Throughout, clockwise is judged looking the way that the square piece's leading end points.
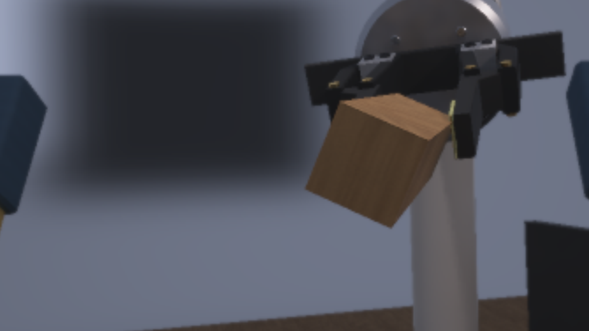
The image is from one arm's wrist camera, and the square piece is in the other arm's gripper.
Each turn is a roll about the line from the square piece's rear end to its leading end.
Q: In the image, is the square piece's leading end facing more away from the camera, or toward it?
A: Toward
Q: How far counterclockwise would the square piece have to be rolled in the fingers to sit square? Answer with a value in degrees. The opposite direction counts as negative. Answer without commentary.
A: -30
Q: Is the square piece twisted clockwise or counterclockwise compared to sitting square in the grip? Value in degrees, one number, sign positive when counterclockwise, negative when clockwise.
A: 30
